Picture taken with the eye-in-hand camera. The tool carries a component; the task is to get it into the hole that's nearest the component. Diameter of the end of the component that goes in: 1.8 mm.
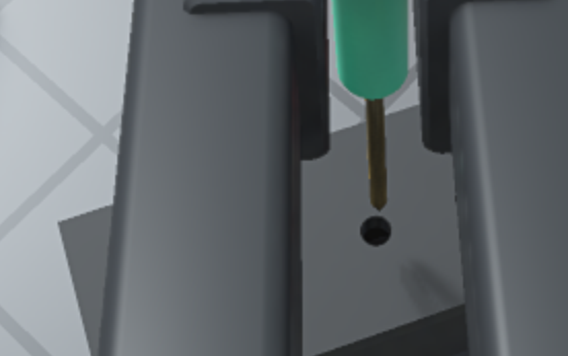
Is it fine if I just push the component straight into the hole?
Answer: Yes. It's lined up and straight, so slide it straight in.
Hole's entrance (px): (376, 230)
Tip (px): (379, 210)
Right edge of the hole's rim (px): (391, 230)
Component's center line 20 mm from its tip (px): (375, 130)
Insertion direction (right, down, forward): [0.01, 0.59, 0.80]
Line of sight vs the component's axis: 22.4°
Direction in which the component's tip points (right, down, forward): [0.01, 0.59, 0.80]
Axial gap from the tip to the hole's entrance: 6.2 mm
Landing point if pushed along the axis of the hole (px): (380, 232)
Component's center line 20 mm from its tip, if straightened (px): (375, 130)
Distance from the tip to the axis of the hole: 0.5 mm
